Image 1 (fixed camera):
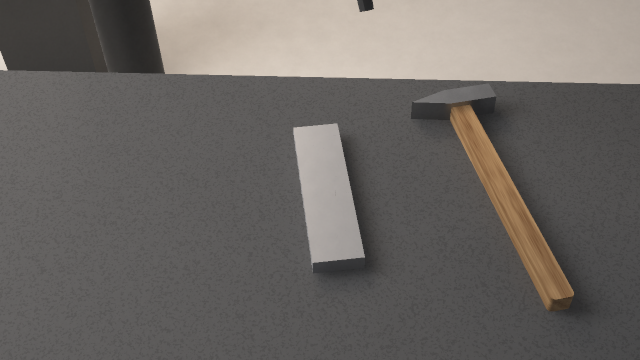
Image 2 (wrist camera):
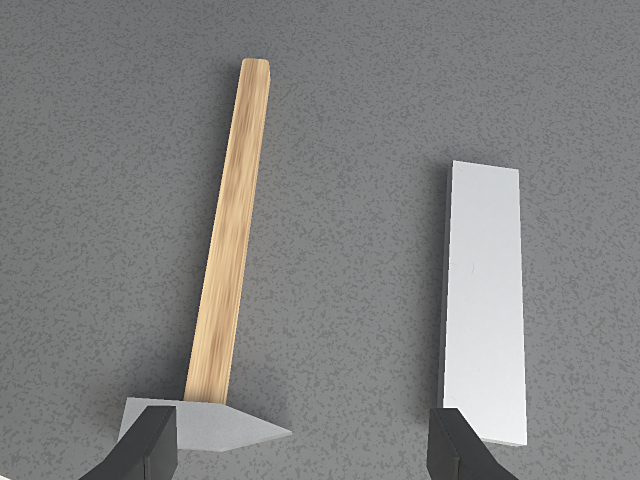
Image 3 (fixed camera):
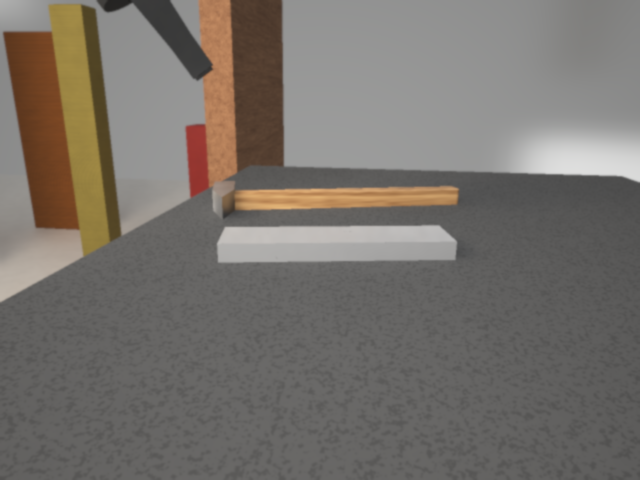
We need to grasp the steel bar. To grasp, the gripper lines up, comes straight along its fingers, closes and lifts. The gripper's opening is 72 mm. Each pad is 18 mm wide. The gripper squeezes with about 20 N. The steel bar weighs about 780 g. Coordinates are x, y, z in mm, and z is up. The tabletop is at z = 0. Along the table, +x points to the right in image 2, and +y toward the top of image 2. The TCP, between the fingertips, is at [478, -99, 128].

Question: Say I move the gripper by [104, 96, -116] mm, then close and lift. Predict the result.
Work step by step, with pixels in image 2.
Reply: Open fingertips: [420, 274] and [540, 276]
Their height above the table: 12 mm
Way in: clear.
The fingers overlap it by 8 mm from their tips.
Width at the pads: 45 mm
Once gripped, the pads press on it about 10° from head-on.
Weight: about 780 g
Center of mass: [481, 288]
The pads can hold that.
Answer: It's held firmly, and lifts cleanly.

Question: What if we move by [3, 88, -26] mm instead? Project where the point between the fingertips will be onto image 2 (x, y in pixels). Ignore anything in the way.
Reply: [313, 212]

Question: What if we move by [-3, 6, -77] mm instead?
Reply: [295, 433]

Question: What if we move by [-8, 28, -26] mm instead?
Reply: [281, 358]

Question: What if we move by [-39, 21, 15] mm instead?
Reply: [162, 350]
